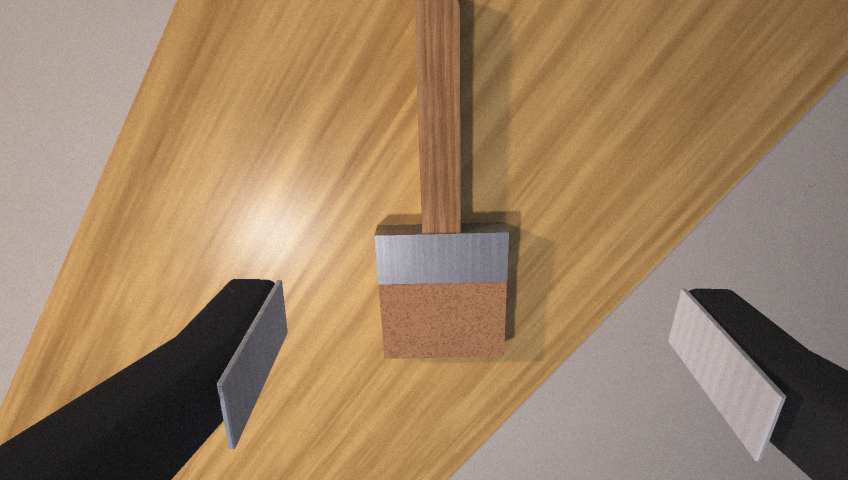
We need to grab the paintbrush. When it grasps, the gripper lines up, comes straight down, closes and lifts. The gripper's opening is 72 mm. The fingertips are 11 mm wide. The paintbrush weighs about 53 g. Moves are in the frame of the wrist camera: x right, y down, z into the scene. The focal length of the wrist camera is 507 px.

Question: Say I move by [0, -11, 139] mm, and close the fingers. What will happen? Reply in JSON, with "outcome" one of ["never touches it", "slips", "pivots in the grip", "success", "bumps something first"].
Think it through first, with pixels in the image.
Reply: Open fingertips: [367, 244] and [523, 247]
Their height above the table: 18 mm
Way in: clear.
Between the pads: nothing. They close 5 mm short of it.
Answer: {"outcome": "never touches it"}

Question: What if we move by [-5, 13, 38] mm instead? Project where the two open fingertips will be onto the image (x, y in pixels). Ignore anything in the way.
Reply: [304, 338] and [580, 344]

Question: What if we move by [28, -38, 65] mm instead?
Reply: [429, 157] and [659, 162]

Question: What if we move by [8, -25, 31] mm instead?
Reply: [351, 186] and [645, 192]

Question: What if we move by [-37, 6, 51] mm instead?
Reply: [203, 304] and [455, 309]
